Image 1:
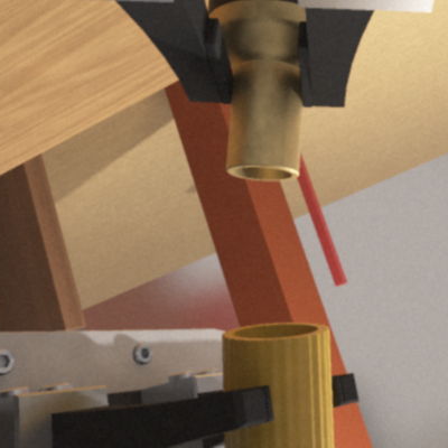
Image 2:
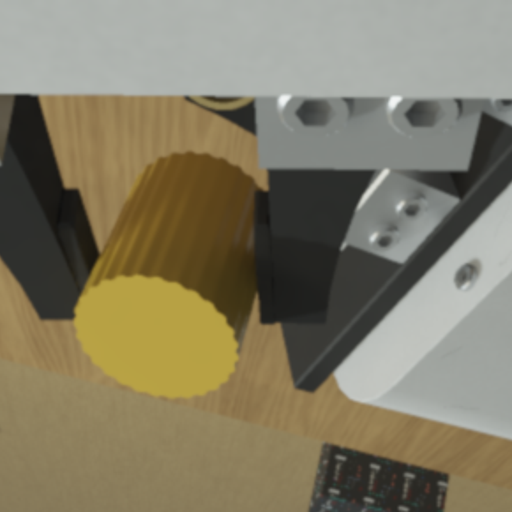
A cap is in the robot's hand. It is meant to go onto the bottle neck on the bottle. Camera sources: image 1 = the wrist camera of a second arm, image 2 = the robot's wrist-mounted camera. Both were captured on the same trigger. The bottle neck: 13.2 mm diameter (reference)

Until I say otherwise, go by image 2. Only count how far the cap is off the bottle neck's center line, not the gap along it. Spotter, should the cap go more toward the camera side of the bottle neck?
Yes

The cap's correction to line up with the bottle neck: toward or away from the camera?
Toward

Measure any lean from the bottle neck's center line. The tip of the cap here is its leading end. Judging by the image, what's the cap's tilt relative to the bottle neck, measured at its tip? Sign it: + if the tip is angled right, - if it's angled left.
8°

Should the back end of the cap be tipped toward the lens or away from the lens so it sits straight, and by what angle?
Toward the lens, 2°

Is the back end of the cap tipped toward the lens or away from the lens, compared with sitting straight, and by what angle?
Away from the lens, 2°

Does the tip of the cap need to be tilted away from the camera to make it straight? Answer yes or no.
yes
